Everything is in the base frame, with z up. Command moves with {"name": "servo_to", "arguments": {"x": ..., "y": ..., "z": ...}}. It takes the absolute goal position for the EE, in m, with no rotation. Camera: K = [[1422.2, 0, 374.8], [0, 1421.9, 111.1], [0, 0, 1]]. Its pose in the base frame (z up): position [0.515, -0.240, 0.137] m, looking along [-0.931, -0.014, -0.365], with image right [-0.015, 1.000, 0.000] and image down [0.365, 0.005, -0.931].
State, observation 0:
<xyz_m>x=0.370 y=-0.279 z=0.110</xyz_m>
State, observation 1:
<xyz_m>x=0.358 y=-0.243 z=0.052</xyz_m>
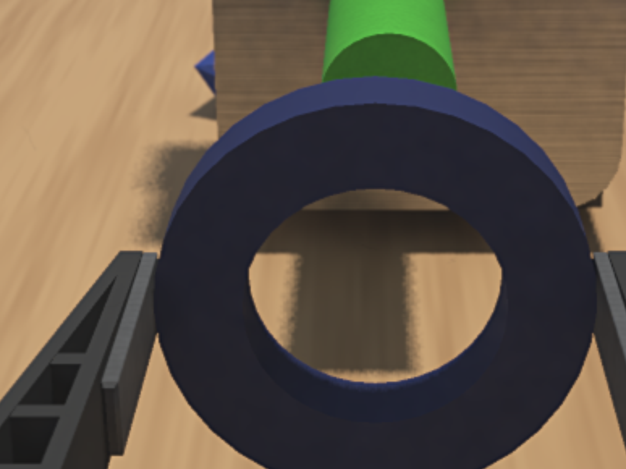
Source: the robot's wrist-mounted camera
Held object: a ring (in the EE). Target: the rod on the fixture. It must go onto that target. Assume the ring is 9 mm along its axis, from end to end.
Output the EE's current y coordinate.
-0.243
